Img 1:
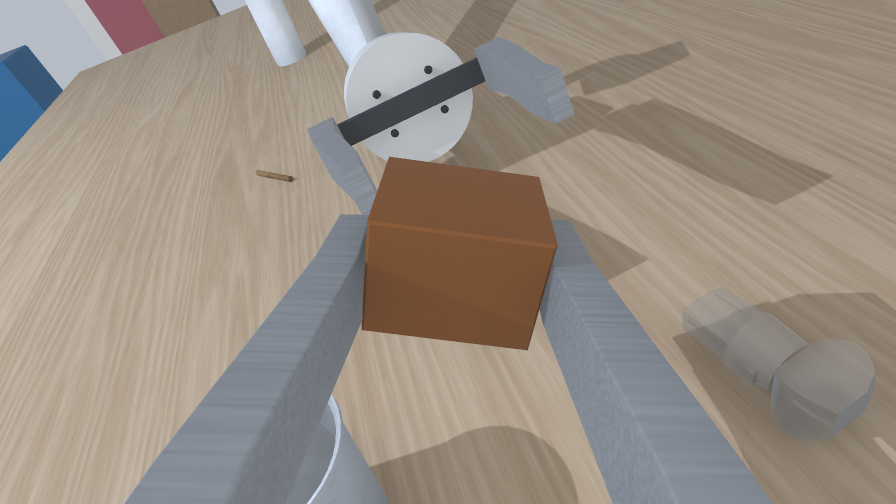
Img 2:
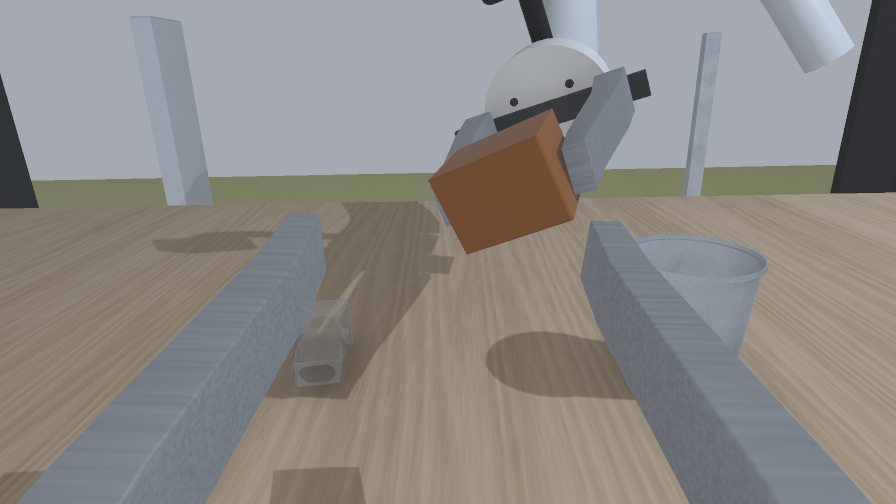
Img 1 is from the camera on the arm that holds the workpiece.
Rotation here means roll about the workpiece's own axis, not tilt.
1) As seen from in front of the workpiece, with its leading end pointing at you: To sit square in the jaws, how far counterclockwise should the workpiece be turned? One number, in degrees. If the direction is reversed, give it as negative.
-6
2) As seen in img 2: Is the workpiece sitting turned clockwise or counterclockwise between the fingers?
counterclockwise
